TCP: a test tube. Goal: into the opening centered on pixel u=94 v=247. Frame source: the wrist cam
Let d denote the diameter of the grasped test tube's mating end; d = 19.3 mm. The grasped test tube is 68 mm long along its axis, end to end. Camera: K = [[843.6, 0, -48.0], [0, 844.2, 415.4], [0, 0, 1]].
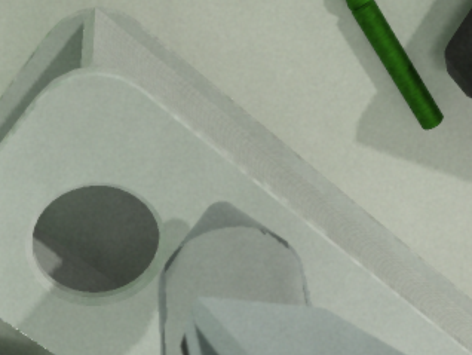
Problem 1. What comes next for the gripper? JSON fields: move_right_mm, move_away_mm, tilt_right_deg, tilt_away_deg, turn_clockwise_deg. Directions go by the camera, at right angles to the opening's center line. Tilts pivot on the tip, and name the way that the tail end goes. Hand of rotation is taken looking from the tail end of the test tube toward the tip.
{"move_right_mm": -19.9, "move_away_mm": 7.4, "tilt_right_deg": 1, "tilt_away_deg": -5, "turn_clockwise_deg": 0}
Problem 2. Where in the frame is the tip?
(220, 214)
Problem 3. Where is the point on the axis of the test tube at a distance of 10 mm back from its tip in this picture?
(225, 254)
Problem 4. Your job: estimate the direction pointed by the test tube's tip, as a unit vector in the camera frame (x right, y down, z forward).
[0.14, -0.72, 0.67]
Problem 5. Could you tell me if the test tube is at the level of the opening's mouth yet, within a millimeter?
No
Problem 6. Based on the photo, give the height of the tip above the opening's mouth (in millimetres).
7.8
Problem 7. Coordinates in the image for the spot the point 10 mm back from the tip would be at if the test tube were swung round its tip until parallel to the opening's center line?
(227, 248)
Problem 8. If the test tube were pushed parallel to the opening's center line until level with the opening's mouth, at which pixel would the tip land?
(215, 191)
